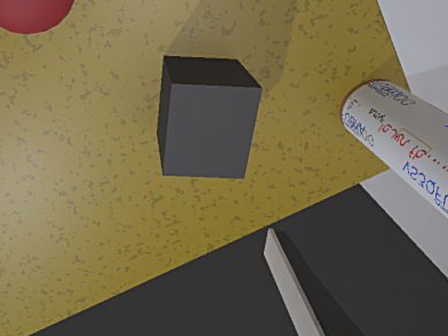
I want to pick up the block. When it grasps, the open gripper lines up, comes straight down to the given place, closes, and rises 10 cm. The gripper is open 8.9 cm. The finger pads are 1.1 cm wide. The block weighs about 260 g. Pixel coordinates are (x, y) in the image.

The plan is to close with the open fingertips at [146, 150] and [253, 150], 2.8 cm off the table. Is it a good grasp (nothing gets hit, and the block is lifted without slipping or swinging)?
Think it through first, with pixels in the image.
Way in: clear.
The fingers overlap it by 3.7 cm from their tips.
Width at the pads: 6.0 cm
Once gripped, the pads press on it head-on.
Weight: about 260 g
Center of mass: [201, 114], 3.6 cm horizontally from the middle of where it's gripped
The pads can hold that.
Answer: Yes.
